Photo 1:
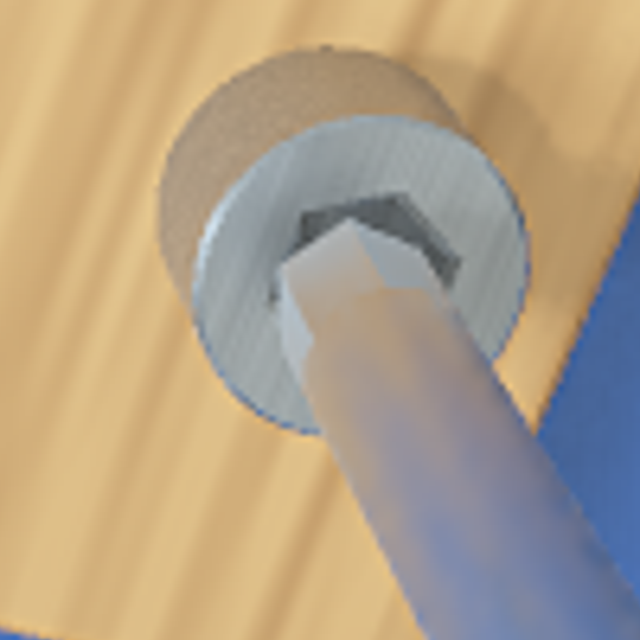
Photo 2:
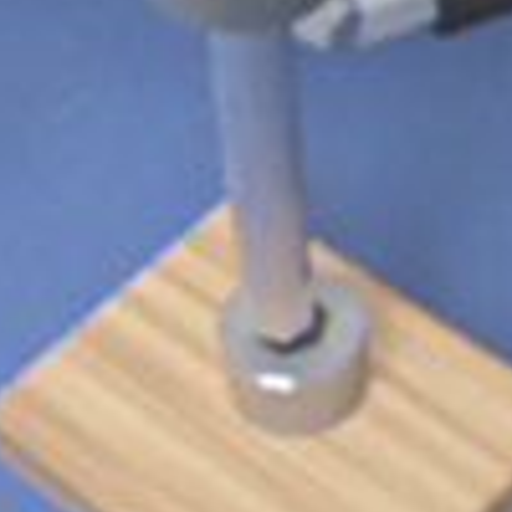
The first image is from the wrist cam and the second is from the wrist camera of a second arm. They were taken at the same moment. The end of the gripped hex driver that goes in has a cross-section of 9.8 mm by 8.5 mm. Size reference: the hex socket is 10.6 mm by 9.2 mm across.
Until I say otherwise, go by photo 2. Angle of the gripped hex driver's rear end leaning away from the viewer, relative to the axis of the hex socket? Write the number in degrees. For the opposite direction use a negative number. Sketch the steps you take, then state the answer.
If it were straight, the gripped hex driver would be seen about 38° from end-on
It's seen about 37° from end-on
Its rear end leans 38 - 37 = 1° toward the viewer, so its tip points away from the viewer
Answer: -1
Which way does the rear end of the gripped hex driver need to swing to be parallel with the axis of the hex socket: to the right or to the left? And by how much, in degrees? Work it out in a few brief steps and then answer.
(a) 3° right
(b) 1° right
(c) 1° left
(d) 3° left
Tip at x=278, y=317
50 mm back along its center line: x=253, y=54
If it were straight, that would be at x=241, y=50
The difference has a component of 11.7 px to the right
At about 8.67 px/mm, that's 11.7 / 8.67 = 1.3 mm
Its rear end leans asin(1.3 / 50) = 1° that way, so its tip points to the left
Answer: c
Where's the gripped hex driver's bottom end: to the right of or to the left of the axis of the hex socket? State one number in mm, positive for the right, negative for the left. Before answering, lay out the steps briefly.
Tip at x=278, y=317, hex socket at x=290, y=322
Gap along the axis ≈ 3.0 mm
Pushed straight in, it lands at x=280, y=330
Its miss has a component of 11.0 px to the left
Scale that way ≈ 7.37 px/mm
Offset = 11.0 / 7.37 = 1.5 mm
Answer: -1.5
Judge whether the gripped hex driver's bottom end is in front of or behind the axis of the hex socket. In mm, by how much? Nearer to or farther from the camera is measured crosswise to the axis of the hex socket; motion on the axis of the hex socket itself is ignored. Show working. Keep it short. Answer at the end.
Photo 2: tip at x=278, y=317, hex socket at x=290, y=322
Photo 1: tip at x=348, y=292, hex socket at x=364, y=282
Let g be the gap along the axis, d the offset away from photo 2's camera, and s the offset to the right in photo 2
s ≈ -1.5 mm
In photo 2 it looks 0.9 mm out along the axis: 0.62 g + 0.79 d = 0.9
In photo 1 it looks -1.1 mm across the axis (right is positive): 1.0 d - 0.03 s = -1.1
Solving: g = 2.9 mm, d = -1.1 mm
Answer: 1.1 mm in front
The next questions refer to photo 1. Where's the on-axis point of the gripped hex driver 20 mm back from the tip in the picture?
x=436, y=452
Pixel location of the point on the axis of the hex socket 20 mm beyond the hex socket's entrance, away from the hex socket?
x=453, y=427
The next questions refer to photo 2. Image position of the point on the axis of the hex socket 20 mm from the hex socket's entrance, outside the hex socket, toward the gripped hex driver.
x=277, y=226
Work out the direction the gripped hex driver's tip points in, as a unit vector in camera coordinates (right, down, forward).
[0.05, 0.65, 0.76]
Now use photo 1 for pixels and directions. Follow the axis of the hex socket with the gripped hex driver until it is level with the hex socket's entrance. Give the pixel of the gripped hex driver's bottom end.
x=336, y=272
